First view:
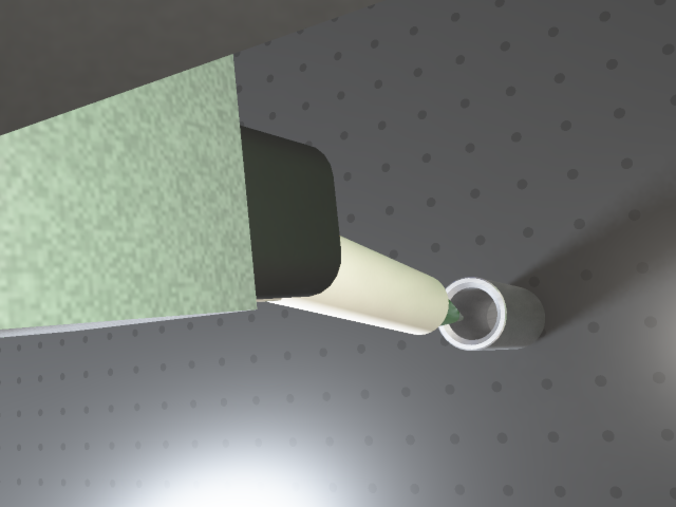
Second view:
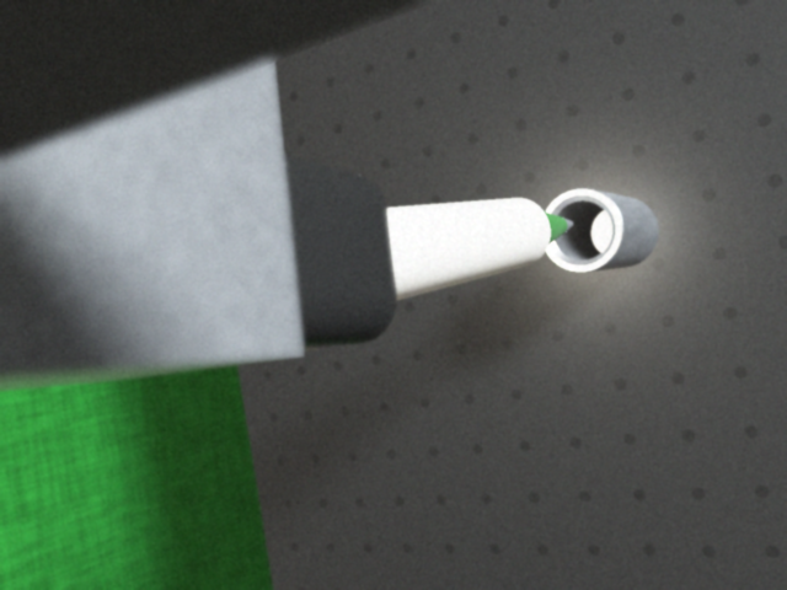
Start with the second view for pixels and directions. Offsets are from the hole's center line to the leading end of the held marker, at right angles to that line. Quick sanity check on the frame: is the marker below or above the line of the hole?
Above
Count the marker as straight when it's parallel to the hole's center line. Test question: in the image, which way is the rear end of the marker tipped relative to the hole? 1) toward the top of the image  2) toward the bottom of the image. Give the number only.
2
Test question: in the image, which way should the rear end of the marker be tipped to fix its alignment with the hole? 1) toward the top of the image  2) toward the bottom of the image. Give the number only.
1
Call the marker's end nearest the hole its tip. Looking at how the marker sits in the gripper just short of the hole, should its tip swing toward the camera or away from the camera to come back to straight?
Its tip should swing 2° away from the camera.
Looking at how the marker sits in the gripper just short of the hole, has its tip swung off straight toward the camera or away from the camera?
Its tip has swung 2° toward the camera.
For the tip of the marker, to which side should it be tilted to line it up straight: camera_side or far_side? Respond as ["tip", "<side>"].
["tip", "far_side"]
